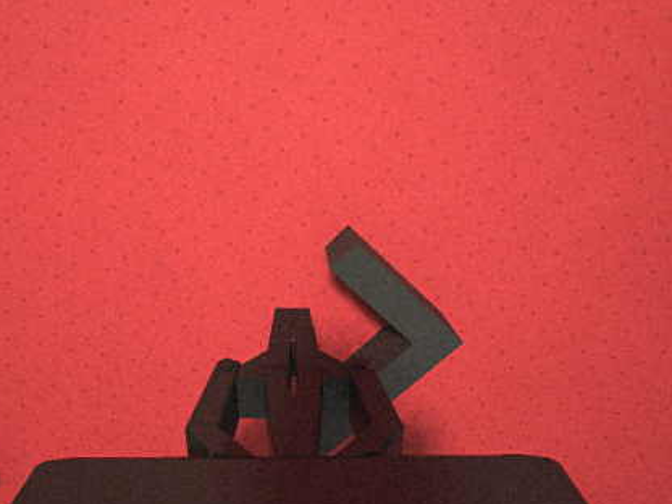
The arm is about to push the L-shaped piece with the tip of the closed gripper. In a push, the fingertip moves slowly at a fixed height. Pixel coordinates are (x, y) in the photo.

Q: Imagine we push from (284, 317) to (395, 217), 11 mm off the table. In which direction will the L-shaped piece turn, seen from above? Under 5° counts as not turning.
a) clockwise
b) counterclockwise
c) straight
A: a
